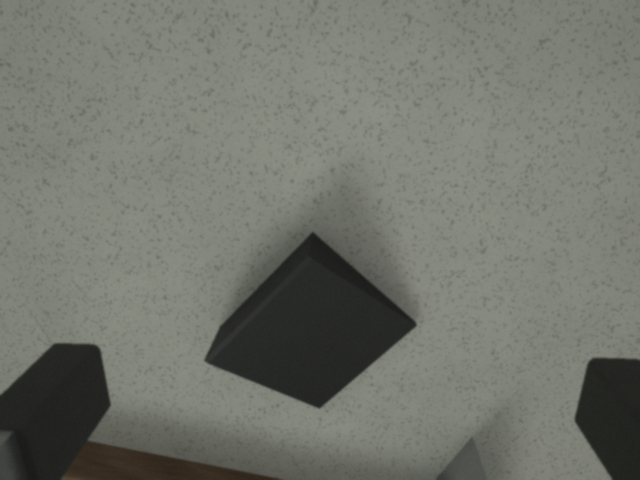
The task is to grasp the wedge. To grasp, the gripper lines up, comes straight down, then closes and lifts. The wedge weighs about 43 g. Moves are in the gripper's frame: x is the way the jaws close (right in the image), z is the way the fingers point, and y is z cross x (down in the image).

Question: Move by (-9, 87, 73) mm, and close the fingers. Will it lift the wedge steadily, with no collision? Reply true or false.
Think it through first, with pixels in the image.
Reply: Open fingertips: (200, 438) and (435, 447)
Their height above the table: 16 mm
Way in: clear.
Between the pads: nothing. They close 23 mm to the side of it.
Answer: false

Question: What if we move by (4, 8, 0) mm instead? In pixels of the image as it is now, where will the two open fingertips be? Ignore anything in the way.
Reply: (129, 406) and (590, 421)

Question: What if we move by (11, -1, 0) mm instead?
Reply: (156, 375) and (635, 389)

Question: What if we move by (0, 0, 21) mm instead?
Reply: (145, 325) and (539, 335)

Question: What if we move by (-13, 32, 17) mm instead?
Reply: (105, 434) and (474, 447)

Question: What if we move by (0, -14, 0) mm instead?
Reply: (96, 319) and (593, 332)

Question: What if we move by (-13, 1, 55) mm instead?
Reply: (148, 274) and (457, 280)
